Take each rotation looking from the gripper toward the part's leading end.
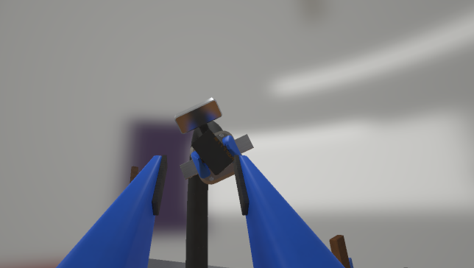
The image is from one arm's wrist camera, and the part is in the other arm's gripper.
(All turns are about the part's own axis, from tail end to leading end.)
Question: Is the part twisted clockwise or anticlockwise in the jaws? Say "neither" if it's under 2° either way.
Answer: Clockwise
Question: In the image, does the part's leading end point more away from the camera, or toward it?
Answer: Toward
